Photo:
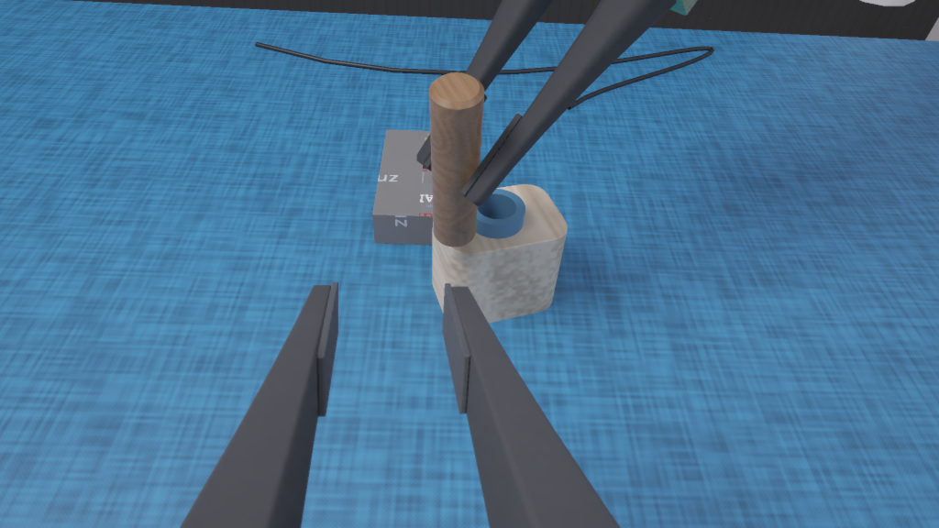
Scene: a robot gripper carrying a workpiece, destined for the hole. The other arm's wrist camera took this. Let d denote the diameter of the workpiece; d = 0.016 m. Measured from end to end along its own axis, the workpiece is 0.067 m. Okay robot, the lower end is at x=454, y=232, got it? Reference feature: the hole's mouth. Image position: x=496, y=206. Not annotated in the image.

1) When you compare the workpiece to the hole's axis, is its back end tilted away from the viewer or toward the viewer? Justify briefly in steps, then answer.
Lower end at x=454, y=232
50 mm back along its center line: x=456, y=132
If it were straight, that would be at x=459, y=115
The difference has a component of 15.0 px toward the viewer
At about 1.7 px/mm, that's 15.0 / 1.7 = 8.8 mm
Its back end leans asin(8.8 / 50) = 10° that way, so its lower end points away from the viewer
=> Toward
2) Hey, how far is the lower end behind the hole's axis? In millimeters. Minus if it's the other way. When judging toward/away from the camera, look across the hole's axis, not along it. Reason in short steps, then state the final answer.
Lower end at x=454, y=232, hole at x=496, y=206
Gap along the axis ≈ 2.5 mm
Pushed straight in, it lands at x=454, y=237
Its miss has a component of 34.2 px toward the viewer
Scale that way ≈ 1.66 px/mm
Offset = 34.2 / 1.66 = 20.6 mm
=> -20.6
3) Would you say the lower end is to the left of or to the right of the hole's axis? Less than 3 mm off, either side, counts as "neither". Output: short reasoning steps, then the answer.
Lower end at x=454, y=232, hole at x=496, y=206
Gap along the axis ≈ 2.5 mm
Pushed straight in, it lands at x=454, y=237
Its miss has a component of 39.7 px to the left
Scale that way ≈ 2.56 px/mm
Offset = 39.7 / 2.56 = 15.5 mm
=> Left
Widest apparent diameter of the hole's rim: 40 px
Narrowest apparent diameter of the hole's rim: 25 px
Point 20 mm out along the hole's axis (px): x=500, y=165
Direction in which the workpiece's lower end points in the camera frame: [-0.03, 0.58, 0.81]
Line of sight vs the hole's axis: 51°
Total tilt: 10°
